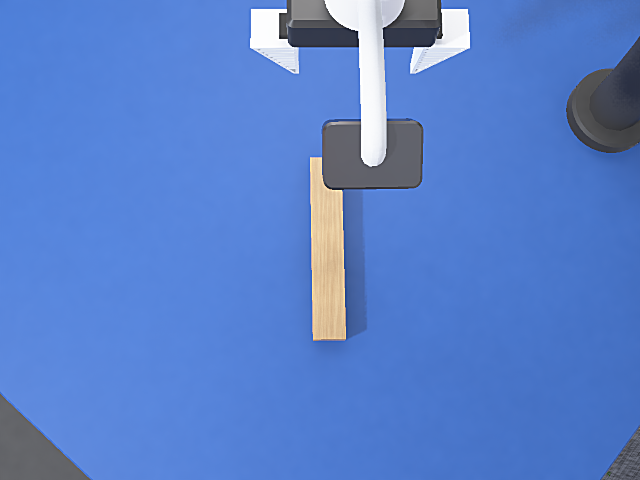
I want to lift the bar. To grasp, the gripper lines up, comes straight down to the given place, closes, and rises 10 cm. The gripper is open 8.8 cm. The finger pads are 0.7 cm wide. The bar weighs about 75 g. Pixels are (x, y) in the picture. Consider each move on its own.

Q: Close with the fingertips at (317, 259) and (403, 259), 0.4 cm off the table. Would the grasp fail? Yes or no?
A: Yes

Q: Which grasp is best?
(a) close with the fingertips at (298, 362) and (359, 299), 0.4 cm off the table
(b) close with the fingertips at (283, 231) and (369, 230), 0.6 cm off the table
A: (b)

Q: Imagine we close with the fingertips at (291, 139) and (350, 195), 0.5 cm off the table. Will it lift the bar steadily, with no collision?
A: No

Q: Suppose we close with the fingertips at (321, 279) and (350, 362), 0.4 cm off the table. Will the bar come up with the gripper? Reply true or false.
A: false

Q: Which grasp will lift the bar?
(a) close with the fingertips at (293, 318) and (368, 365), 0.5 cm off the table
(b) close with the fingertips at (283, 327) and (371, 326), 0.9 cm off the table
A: (b)
